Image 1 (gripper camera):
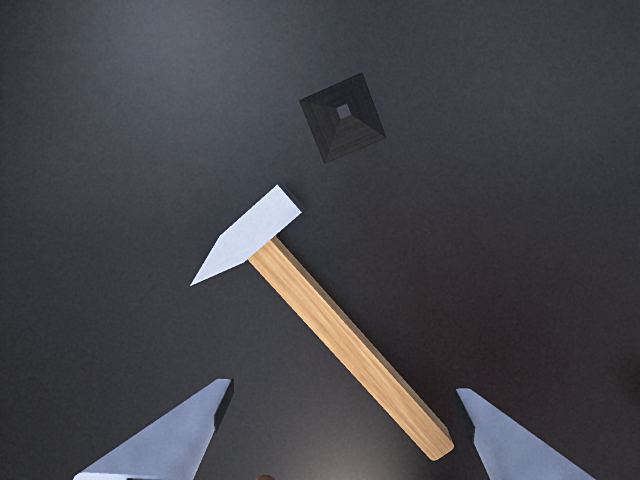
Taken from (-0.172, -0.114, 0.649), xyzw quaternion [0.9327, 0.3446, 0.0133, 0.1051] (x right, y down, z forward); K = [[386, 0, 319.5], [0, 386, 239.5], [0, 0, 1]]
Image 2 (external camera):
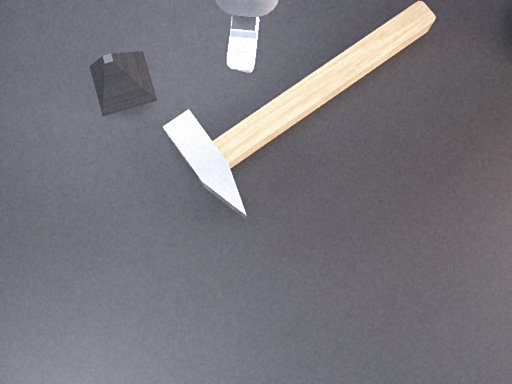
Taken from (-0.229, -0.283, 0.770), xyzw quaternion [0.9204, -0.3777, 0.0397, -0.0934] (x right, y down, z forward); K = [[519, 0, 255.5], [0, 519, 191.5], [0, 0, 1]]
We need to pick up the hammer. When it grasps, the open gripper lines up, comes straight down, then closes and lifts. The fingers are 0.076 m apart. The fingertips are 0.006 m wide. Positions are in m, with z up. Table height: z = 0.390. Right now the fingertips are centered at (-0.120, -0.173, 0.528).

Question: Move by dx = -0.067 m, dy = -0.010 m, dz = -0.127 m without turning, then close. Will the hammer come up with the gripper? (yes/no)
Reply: yes
